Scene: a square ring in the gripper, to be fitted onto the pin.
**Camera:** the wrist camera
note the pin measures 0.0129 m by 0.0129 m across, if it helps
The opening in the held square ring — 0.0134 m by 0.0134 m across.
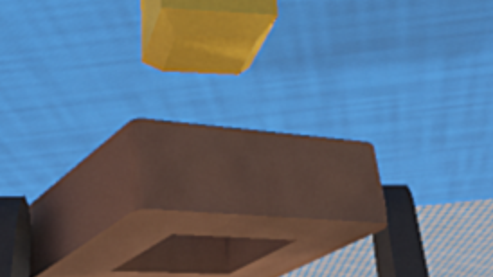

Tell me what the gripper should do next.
Tilt the square ring's rear end 2 degrees left and 3 degrees closer to the camera, pivoting on its leading end. Roll it 16 degrees counterclockwise, as seen from its rear end. Move the square ring 2.0 mm right and 1.1 mm farther from the camera. Then push it straight on.
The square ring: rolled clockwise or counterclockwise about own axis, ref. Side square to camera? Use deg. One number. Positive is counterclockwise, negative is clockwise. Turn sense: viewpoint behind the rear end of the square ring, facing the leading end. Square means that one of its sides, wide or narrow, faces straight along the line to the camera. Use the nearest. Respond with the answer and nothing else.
-30
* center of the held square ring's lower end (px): [195, 174]
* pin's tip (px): [208, 55]
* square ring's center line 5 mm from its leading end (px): [199, 225]
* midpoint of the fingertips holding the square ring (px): [200, 195]
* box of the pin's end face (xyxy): [161, 34, 257, 75]
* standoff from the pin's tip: 13.6 mm
